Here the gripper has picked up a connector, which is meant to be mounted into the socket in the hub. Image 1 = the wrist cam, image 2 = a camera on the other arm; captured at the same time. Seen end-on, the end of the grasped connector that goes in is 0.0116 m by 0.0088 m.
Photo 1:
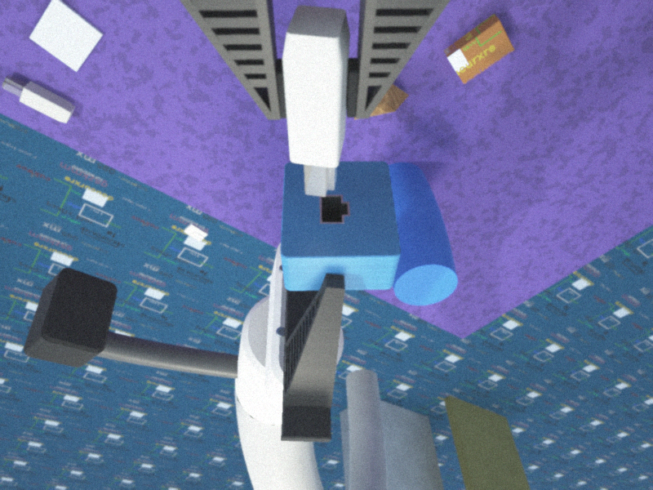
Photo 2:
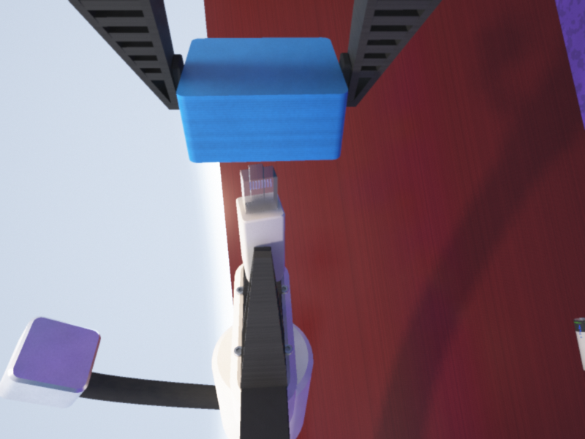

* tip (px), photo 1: (318, 183)
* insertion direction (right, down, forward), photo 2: [0.02, -0.72, -0.69]
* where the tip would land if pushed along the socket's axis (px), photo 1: (318, 210)
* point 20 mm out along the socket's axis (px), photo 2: (261, 179)

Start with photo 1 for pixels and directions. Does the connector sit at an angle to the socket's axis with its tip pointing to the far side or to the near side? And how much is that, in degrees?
0.0°

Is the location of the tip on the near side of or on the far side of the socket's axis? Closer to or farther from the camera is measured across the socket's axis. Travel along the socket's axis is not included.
near side
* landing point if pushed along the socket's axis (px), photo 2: (256, 138)
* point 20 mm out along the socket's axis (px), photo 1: (332, 167)
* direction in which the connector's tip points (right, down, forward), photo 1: [-0.01, 0.59, 0.81]
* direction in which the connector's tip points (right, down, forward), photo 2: [0.02, -0.72, -0.69]
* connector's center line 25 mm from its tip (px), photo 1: (318, 121)

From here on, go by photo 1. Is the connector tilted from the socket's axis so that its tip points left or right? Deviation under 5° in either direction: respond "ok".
ok

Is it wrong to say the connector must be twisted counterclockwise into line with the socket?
No

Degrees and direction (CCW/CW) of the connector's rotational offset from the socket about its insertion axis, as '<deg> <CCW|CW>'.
10.8 CW
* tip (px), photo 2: (258, 173)

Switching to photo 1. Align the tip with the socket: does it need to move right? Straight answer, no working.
yes

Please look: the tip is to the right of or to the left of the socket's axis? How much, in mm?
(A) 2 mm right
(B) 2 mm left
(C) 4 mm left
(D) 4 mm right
C
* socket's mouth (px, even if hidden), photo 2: (259, 130)
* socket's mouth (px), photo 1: (331, 209)

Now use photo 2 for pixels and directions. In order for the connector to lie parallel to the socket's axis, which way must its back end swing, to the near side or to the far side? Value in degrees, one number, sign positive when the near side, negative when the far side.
0.0
